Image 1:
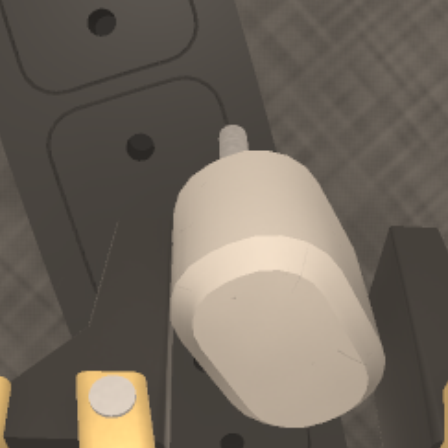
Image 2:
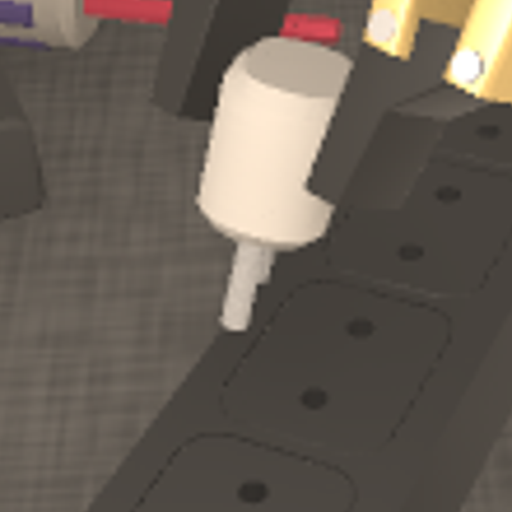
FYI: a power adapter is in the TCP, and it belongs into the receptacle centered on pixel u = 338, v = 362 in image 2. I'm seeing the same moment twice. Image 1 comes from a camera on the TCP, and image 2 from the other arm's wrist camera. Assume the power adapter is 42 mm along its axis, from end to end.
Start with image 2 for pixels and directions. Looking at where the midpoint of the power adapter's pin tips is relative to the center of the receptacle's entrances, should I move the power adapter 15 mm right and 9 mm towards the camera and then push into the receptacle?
No. Tilt the power adapter's rear end 16° left and 13° towards the camera, pivoting on its tip. Twist it 15° clockwise, as seen from its rear end. Then make that move, and guide it straight in.
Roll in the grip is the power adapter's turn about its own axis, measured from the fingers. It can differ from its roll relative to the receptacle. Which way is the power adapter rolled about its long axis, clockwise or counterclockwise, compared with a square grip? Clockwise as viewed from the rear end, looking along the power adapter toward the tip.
counterclockwise
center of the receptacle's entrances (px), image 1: (156, 198)
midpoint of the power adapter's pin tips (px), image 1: (260, 180)
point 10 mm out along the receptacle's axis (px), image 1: (156, 209)
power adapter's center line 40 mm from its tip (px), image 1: (283, 343)
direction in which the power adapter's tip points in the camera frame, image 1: [-0.01, -0.67, 0.74]
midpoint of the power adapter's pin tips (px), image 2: (244, 301)
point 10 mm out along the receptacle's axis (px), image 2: (336, 318)
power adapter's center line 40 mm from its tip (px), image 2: (296, 80)
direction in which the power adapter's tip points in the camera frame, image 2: [-0.23, 0.83, 0.51]
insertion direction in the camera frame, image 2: [0.04, 0.71, 0.71]
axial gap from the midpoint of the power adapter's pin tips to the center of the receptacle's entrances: 7 mm
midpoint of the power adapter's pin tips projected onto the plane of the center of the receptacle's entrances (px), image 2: (247, 334)
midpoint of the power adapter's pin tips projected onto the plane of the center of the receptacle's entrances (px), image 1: (254, 174)
